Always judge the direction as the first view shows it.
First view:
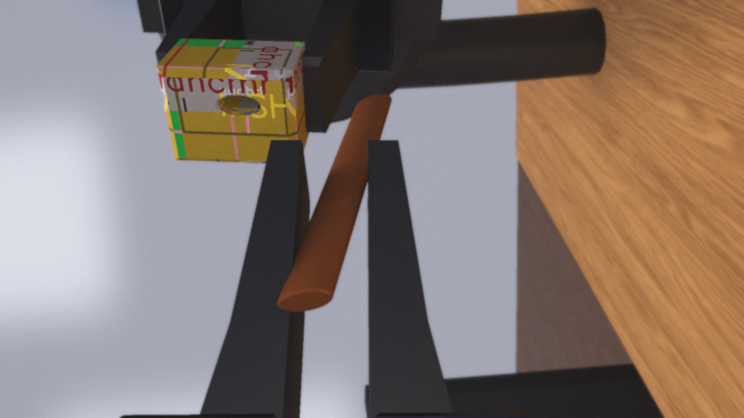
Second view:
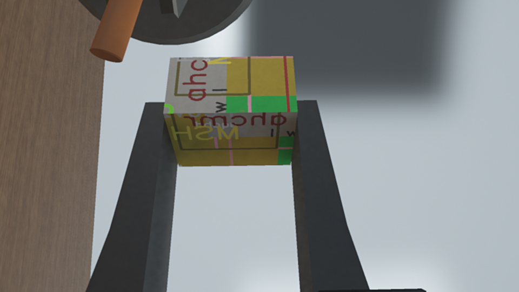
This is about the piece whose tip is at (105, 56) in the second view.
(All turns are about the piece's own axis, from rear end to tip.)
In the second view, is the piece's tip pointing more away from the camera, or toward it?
Toward
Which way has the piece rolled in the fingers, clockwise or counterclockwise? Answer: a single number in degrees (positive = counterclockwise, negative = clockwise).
24.1
